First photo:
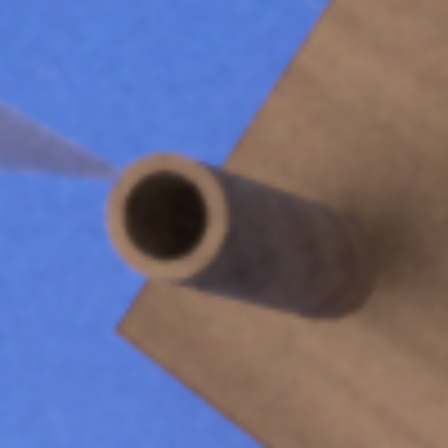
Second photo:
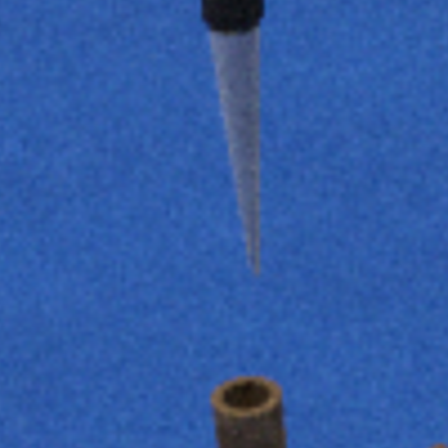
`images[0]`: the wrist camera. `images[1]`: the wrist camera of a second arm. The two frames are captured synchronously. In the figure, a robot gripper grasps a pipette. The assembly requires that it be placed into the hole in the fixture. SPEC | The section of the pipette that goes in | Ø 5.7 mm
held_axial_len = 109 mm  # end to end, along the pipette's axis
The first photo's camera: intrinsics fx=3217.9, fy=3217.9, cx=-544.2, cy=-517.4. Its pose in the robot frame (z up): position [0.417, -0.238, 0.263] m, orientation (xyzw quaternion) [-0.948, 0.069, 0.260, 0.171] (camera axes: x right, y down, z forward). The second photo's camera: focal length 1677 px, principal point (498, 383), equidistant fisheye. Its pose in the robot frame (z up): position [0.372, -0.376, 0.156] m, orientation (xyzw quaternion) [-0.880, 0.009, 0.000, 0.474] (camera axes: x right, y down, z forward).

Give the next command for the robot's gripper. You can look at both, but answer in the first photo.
Move the pipette 1.6 mm down in the image and 2.1 mm farther from the camera. Then push it straight in.
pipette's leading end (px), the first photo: (113, 174)
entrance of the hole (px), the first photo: (165, 215)
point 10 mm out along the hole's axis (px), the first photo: (114, 200)
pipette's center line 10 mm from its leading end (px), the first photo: (57, 155)
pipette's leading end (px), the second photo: (255, 272)
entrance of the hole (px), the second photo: (246, 395)
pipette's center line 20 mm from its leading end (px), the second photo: (241, 116)
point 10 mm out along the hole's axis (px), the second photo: (238, 325)
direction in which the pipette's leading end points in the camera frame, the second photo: [0.01, 0.83, 0.55]
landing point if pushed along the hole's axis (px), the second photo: (267, 392)
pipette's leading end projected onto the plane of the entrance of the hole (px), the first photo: (199, 201)
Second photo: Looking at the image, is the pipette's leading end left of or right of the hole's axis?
right
